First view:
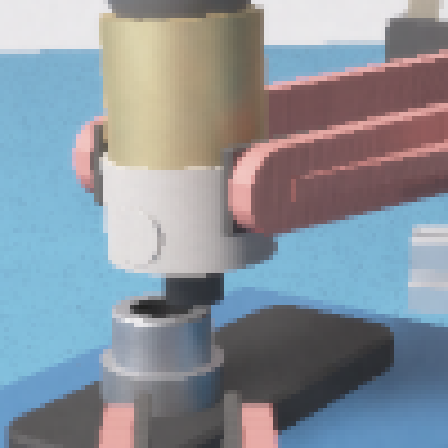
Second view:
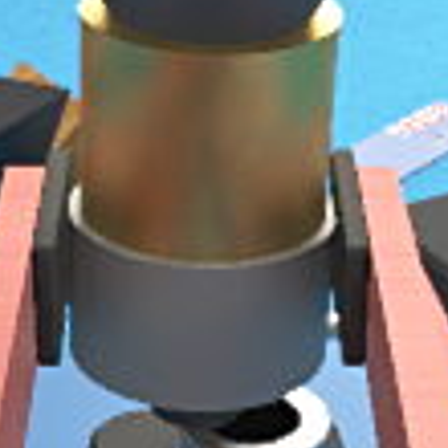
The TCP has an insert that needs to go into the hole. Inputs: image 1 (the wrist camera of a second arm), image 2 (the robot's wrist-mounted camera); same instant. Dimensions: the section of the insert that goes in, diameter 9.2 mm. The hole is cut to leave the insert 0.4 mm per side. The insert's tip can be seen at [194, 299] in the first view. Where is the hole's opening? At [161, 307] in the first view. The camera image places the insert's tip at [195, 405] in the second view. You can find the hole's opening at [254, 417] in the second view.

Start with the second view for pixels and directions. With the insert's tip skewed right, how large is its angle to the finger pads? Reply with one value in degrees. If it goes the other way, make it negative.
-2

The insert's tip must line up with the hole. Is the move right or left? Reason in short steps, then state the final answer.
Tip at [195, 405], hole at [254, 417]
Gap along the axis ≈ 2.3 mm
Pushed straight in, it lands at [195, 424]
Its miss has a component of 59.1 px left
Scale that way ≈ 9.91 px/mm
Offset = 59.1 / 9.91 = 6.0 mm
Final answer: Right

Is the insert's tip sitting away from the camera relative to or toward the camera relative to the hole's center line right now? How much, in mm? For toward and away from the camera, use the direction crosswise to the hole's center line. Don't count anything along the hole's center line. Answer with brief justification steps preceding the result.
The second view: tip at [195, 405], hole at [254, 417]
The first view: tip at [194, 299], hole at [161, 307]
Let g be the gap along the axis, d the offset away from the second view's camera, and s the offset to the right in the second view
s ≈ -6.0 mm
In the second view it looks 1.1 mm out along the axis: 0.84 g + 0.55 d + 0.01 s = 1.1
In the first view it looks 1.2 mm out along the axis: 0.95 g - 0.2 d + 0.23 s = 1.2
Solving: g = 2.4 mm, d = -1.5 mm
Final answer: Toward, 1.5 mm

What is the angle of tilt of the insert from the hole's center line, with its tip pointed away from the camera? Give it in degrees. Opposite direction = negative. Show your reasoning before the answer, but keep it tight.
If it were straight, the insert would be seen about 57° from end-on
It's seen about 58° from end-on
Its rear end leans 58 - 57 = 1° away from the camera, so its tip points toward the camera
Final answer: -1
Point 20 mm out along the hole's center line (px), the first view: [158, 178]
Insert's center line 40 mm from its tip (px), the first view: [181, 24]
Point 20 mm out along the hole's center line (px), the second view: [257, 242]
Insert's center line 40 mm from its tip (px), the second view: [209, 26]
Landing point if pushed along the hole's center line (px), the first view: [194, 313]

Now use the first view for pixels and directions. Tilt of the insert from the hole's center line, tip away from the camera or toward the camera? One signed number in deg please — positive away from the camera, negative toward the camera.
-1

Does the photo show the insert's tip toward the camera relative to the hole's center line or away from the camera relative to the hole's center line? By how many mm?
Toward, 3.4 mm

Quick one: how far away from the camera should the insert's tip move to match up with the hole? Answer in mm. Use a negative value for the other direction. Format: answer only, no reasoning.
3.4
